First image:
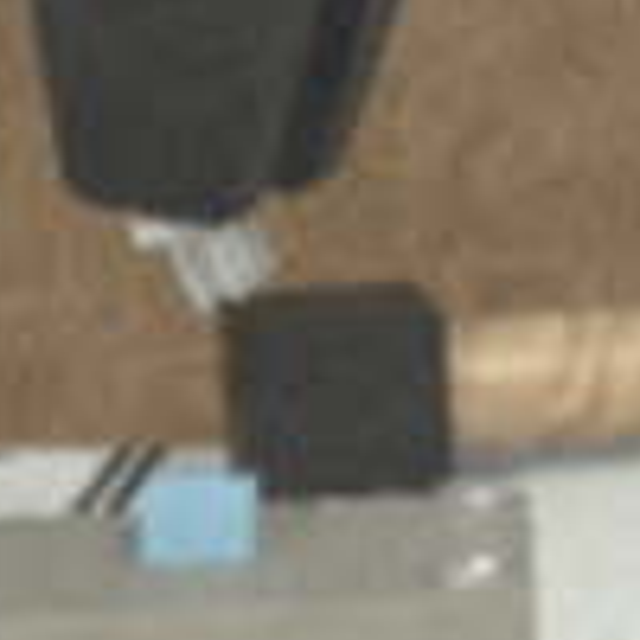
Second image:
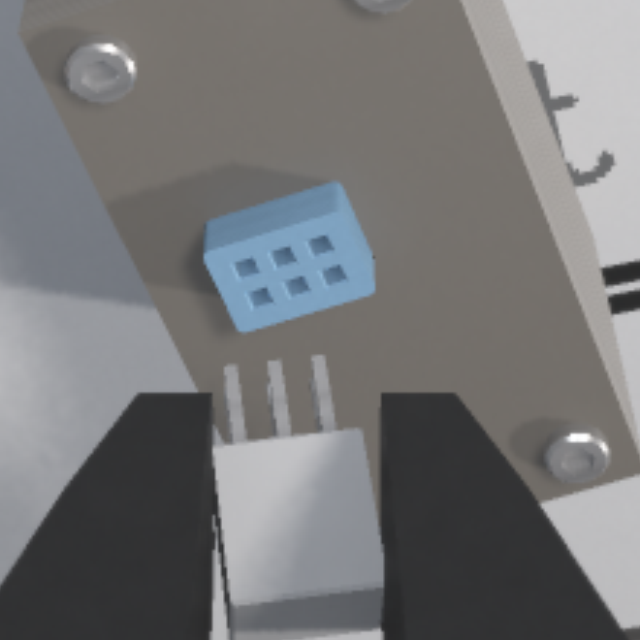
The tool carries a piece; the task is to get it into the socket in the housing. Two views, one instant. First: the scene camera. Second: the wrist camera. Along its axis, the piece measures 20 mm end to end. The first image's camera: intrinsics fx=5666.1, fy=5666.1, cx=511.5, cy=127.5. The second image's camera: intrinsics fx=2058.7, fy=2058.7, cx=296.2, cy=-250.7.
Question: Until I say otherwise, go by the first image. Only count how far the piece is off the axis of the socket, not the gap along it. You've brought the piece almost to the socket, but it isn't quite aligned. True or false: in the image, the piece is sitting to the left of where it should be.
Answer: False

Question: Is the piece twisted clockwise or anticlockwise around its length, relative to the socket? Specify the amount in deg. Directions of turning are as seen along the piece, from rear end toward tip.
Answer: Clockwise, 20°

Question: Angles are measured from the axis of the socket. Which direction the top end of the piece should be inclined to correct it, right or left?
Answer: It should be inclined to the right.

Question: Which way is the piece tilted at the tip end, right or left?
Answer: Right
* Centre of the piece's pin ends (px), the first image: (239, 289)
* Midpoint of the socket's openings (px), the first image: (197, 494)
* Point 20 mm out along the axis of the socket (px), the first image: (183, 271)
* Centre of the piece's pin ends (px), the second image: (273, 374)
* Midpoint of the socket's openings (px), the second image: (289, 273)
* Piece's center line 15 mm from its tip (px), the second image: (299, 557)
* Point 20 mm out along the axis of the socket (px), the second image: (291, 434)
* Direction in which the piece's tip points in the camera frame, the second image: [-0.14, -0.70, 0.70]
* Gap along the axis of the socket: 18 mm
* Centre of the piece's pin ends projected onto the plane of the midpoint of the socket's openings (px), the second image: (273, 231)
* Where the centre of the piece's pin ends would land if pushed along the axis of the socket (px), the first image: (251, 492)

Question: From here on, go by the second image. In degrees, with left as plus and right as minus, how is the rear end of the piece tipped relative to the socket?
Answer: -7°
